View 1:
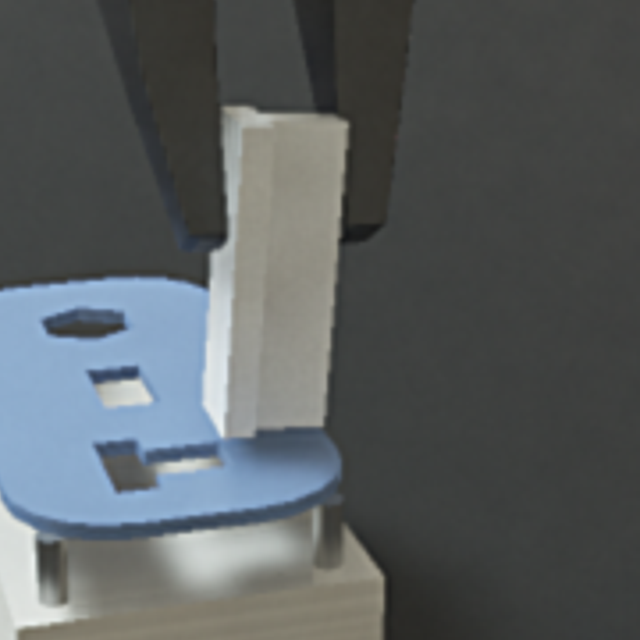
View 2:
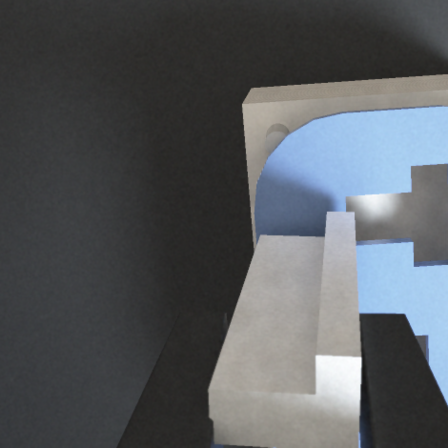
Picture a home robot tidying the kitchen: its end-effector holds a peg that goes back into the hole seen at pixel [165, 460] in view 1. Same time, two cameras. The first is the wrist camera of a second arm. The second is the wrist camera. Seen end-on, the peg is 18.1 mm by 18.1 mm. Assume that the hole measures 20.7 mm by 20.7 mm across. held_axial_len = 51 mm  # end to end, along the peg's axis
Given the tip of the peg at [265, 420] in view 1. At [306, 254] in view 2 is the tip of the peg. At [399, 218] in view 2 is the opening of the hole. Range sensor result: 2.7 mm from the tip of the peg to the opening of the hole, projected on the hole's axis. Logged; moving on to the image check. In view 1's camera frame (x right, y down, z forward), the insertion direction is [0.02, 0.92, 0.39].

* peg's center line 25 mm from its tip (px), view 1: [275, 276]
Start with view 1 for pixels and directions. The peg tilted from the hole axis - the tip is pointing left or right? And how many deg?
4° left
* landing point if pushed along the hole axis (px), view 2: [306, 250]
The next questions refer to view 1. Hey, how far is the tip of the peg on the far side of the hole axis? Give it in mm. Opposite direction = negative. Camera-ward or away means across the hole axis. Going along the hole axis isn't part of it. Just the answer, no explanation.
10
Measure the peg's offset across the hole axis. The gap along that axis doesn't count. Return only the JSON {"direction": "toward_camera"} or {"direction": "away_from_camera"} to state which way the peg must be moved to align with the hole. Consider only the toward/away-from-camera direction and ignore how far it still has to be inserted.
{"direction": "toward_camera"}
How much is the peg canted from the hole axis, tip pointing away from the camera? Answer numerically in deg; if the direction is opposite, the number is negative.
-5
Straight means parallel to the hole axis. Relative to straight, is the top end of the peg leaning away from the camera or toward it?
It leans 5 degrees away from the camera.
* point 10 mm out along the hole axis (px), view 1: [163, 404]
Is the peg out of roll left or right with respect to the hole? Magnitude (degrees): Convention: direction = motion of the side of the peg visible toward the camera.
4° left
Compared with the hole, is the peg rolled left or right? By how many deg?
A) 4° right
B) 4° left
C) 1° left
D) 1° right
B
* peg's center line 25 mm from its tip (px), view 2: [298, 316]
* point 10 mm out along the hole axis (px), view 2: [408, 233]
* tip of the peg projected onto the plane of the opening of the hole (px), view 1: [265, 435]
